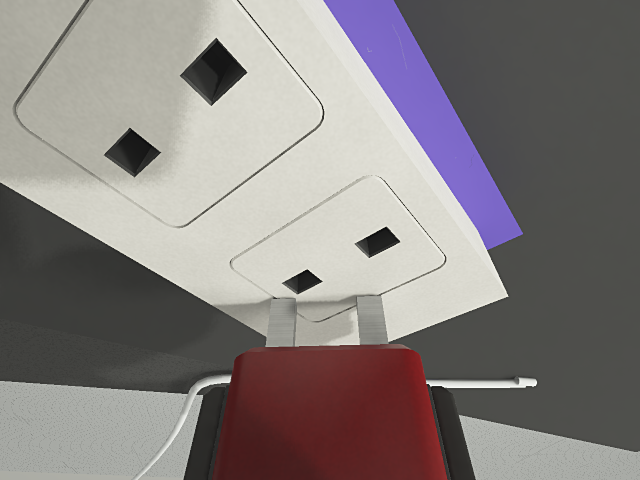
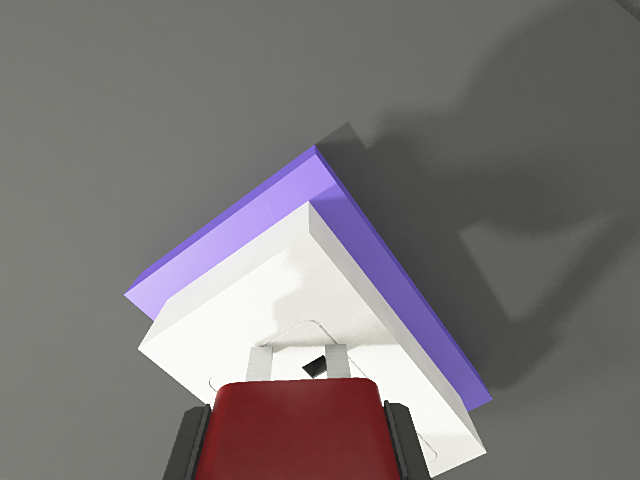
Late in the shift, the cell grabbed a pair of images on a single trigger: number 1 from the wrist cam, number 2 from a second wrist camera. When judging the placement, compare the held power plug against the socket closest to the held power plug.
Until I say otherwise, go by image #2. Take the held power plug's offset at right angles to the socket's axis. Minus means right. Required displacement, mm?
2 mm
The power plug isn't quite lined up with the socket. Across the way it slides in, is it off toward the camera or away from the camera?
toward
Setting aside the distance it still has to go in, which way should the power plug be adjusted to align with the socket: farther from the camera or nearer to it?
Farther
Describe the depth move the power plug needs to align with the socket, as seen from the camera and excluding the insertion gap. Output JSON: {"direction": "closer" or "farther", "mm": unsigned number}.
{"direction": "farther", "mm": 14}
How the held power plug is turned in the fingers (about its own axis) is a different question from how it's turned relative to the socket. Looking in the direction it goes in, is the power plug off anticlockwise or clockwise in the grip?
anticlockwise
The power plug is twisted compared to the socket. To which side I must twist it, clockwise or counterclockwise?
Counterclockwise
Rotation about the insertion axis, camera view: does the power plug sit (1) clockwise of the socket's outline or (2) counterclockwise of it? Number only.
1
